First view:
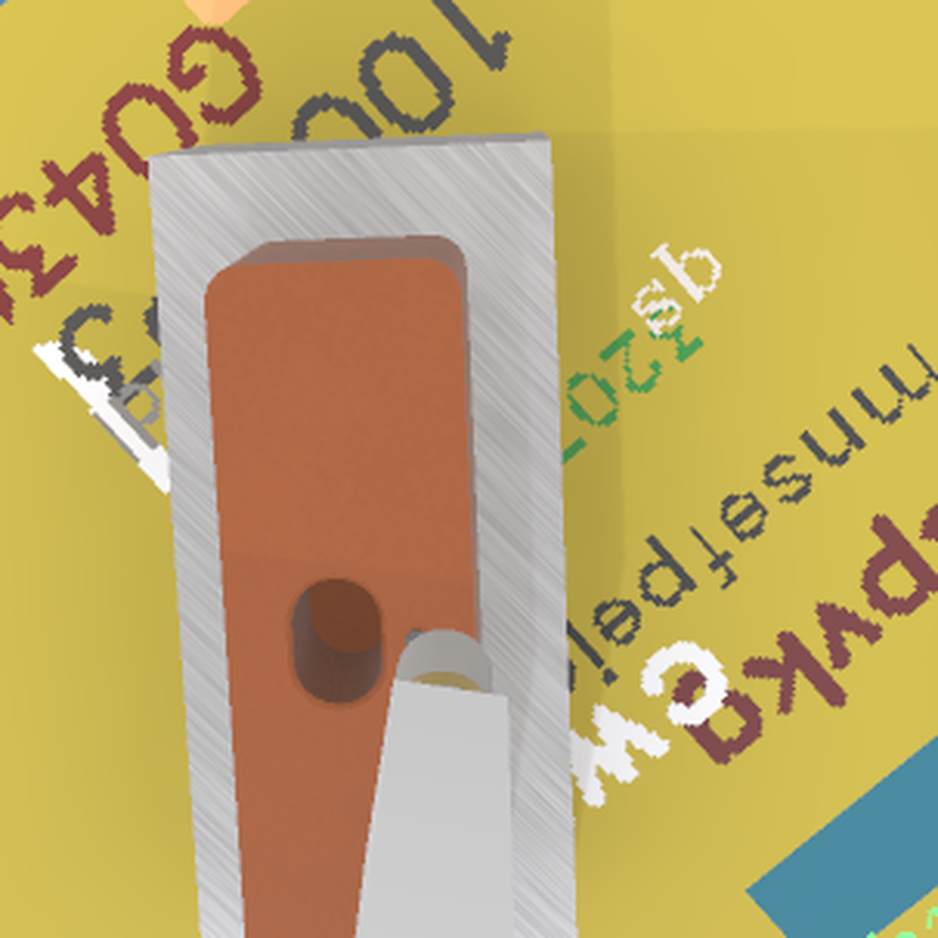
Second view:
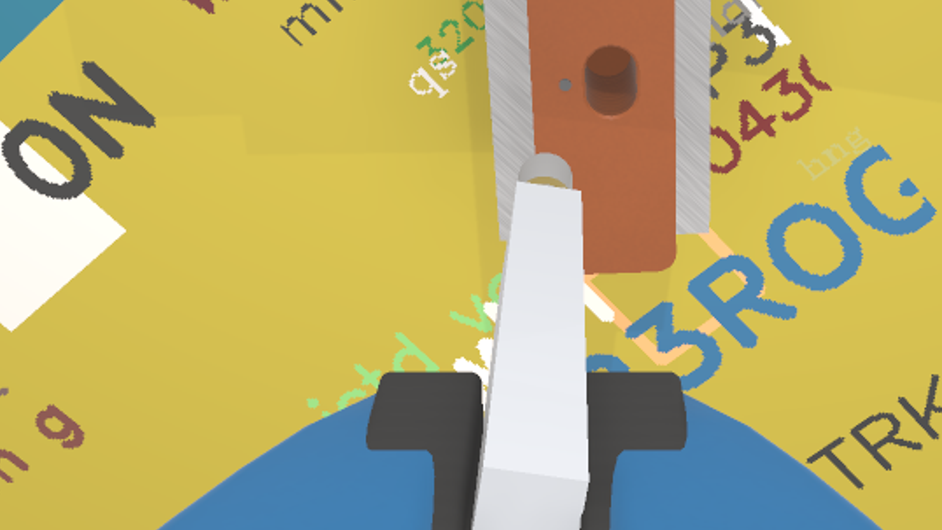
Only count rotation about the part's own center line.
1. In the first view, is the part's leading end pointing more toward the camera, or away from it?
Away
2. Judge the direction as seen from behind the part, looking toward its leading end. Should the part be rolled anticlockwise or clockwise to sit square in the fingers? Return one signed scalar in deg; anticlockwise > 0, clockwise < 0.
9
